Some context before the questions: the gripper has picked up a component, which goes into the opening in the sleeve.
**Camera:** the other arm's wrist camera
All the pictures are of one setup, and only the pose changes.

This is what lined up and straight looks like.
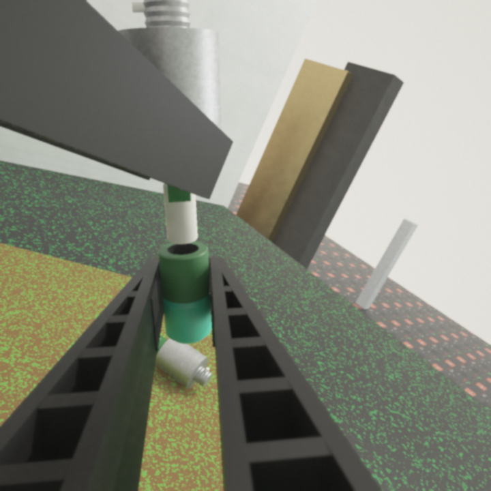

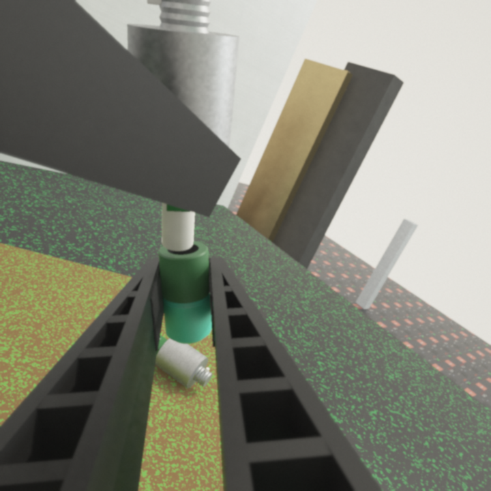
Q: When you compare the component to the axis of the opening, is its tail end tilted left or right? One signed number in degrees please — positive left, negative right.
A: -5
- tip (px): [177, 243]
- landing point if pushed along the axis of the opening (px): [178, 254]

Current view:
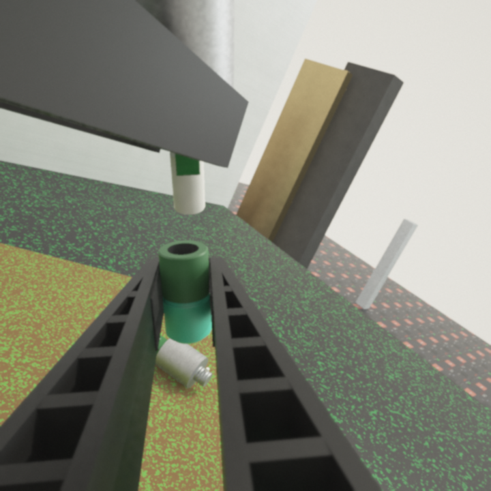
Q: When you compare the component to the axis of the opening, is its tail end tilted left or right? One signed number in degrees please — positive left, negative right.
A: 0
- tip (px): [189, 207]
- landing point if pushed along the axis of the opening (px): [192, 248]

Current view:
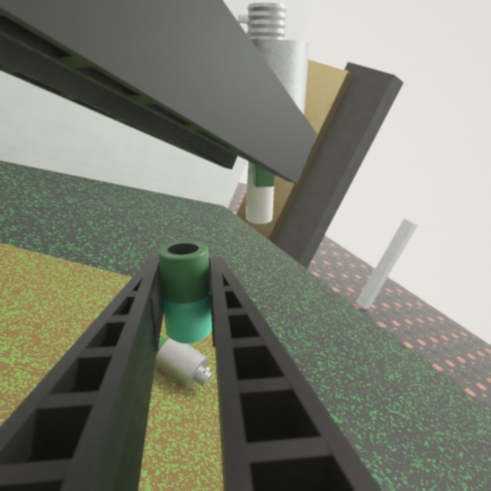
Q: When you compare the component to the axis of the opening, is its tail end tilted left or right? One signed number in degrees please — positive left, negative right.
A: -2
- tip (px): [259, 219]
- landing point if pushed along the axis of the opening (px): [258, 225]

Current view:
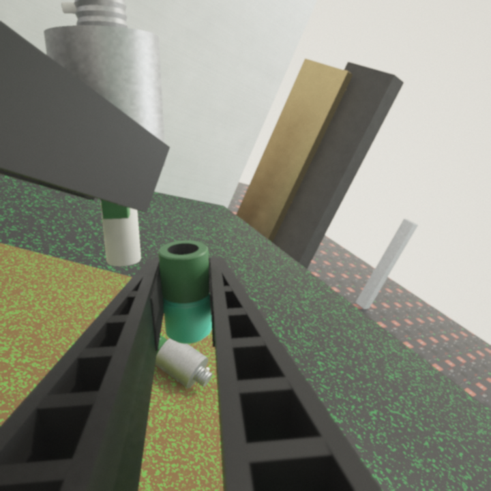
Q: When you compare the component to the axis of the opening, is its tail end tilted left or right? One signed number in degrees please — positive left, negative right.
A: -2
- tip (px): [123, 260]
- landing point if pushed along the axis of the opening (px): [124, 267]

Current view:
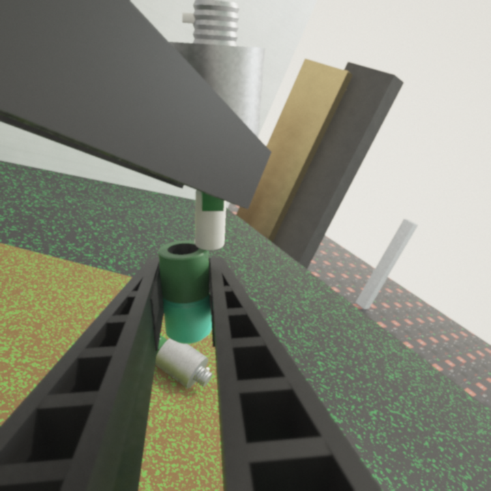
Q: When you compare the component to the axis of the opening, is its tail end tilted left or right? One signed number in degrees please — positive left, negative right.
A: -4
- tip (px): [209, 244]
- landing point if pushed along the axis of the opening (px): [209, 245]

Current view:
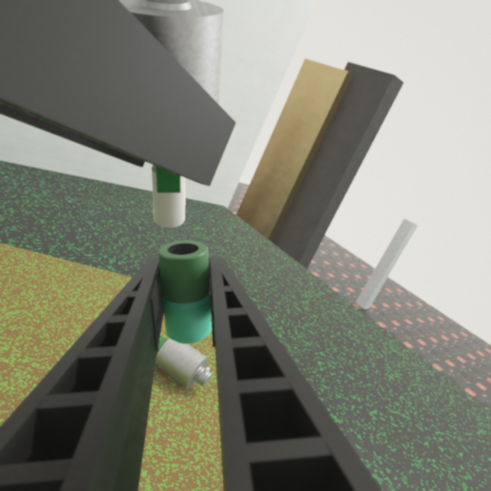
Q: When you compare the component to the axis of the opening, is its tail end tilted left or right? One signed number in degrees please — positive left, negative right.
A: -3
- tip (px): [169, 219]
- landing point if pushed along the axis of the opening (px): [171, 249]

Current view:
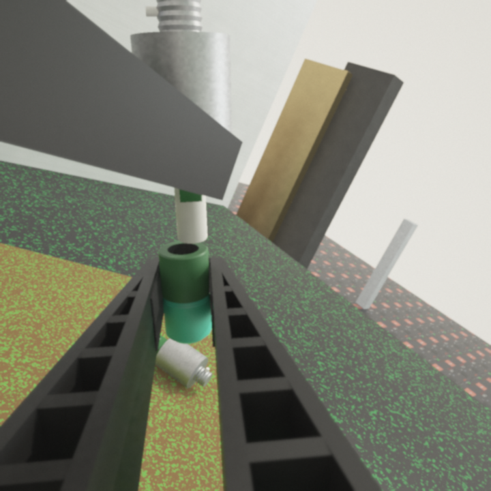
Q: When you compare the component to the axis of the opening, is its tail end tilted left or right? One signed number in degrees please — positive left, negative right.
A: 0
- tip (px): [192, 238]
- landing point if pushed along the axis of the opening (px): [193, 246]
